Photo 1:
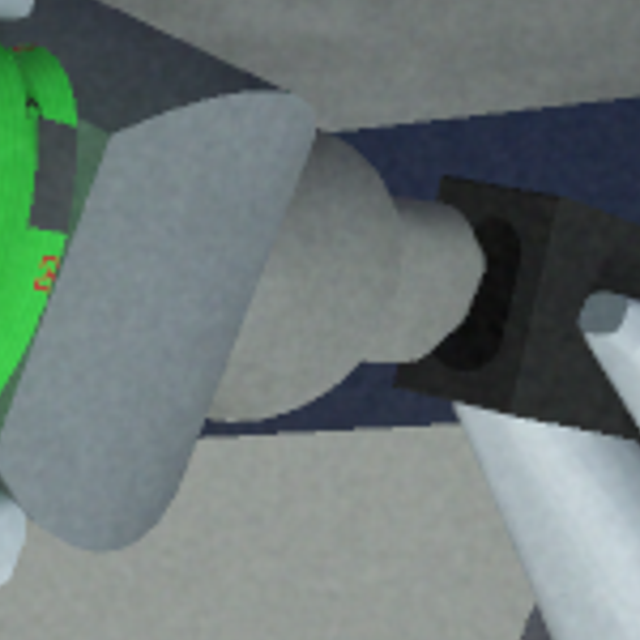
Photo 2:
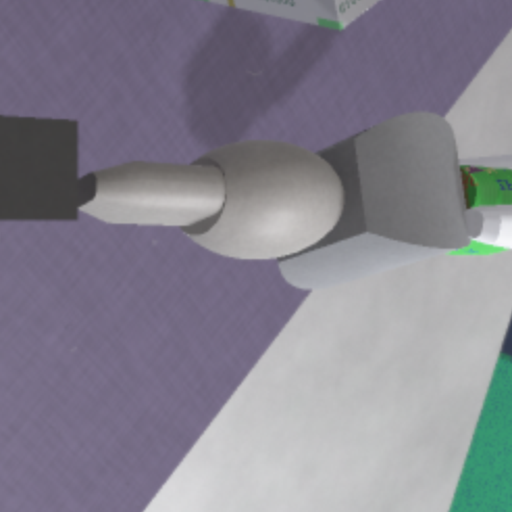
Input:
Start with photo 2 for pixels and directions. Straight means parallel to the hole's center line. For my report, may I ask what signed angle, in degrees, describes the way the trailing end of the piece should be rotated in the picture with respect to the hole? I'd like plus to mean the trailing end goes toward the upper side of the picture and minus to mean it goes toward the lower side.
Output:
+2°

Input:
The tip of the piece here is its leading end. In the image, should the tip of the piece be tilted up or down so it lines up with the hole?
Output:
down

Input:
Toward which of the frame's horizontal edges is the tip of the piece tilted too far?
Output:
Toward the top edge

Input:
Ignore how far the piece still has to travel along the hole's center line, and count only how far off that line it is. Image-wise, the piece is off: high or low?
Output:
Low

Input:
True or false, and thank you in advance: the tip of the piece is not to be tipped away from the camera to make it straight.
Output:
True

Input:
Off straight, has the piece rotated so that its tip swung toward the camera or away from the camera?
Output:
Away from the camera

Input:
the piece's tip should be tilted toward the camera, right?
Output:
yes
